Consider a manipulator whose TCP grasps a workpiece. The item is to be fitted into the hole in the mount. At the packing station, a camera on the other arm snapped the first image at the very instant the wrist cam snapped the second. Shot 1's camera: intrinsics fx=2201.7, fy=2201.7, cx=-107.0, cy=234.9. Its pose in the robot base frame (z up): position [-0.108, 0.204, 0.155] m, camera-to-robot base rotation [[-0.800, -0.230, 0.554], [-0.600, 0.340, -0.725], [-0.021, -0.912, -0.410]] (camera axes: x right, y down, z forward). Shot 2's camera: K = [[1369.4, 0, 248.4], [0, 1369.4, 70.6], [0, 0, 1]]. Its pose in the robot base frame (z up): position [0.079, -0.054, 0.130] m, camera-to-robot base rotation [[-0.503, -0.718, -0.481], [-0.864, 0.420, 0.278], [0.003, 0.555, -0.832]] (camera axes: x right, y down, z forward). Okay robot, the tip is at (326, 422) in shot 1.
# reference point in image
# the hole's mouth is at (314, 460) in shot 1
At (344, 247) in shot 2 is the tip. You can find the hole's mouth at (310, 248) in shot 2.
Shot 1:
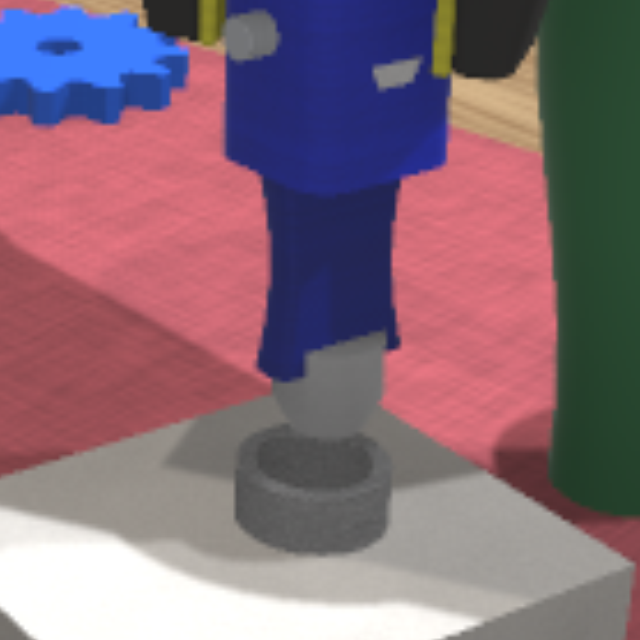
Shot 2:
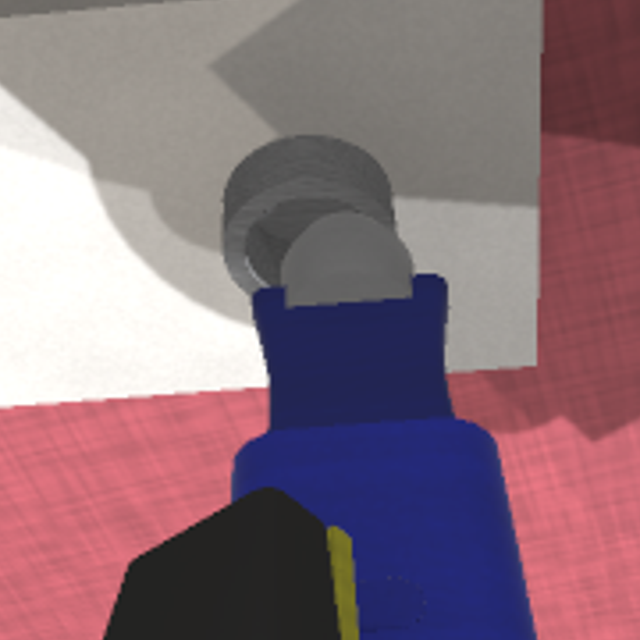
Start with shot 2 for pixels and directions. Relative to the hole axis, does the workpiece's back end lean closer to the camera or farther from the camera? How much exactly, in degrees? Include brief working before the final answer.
If it were straight, the workpiece would be seen about 41° from end-on
It's seen about 38° from end-on
Its back end leans 41 - 38 = 3° closer to the camera, so its tip points farther from the camera
Final answer: 3 degrees closer

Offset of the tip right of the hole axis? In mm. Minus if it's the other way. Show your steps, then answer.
Tip at (344, 247), hole at (310, 248)
Gap along the axis ≈ 3.0 mm
Pushed straight in, it lands at (343, 228)
Its miss has a component of 34.0 px right
Scale that way ≈ 9.49 px/mm
Offset = 34.0 / 9.49 = 3.6 mm
Final answer: +3.6

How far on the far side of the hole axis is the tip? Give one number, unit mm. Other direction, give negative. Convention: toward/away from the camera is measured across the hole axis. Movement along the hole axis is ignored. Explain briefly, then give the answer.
Shot 2: tip at (344, 247), hole at (310, 248)
Shot 1: tip at (326, 422), hole at (314, 460)
Let g be the gap along the axis, d the offset away from shot 2's camera, and s the offset to the right in shot 2
s ≈ 3.6 mm
In shot 2 it looks 0.1 mm out along the axis: 0.66 g + 0.75 d - 0.01 s = 0.1
In shot 1 it looks 4.7 mm out along the axis: 0.87 g - 0.38 d + 0.32 s = 4.7
Solving: g = 3.0 mm, d = -2.5 mm
Final answer: -2.5

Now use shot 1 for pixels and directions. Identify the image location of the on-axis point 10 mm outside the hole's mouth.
(319, 387)

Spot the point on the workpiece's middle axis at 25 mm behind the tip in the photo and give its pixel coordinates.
(332, 233)

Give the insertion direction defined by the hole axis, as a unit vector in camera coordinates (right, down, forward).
[0.02, 0.91, 0.41]

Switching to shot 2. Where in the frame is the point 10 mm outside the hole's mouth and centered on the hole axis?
(314, 315)

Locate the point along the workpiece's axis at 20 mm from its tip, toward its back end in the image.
(357, 385)

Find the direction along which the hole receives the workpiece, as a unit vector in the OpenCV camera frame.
[0.00, -0.56, 0.83]

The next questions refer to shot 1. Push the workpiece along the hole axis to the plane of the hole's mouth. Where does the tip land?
(324, 444)

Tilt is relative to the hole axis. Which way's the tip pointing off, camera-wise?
Toward the camera.

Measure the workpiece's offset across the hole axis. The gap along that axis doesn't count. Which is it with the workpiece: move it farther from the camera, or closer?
Move it closer to the camera, 4.2 mm.
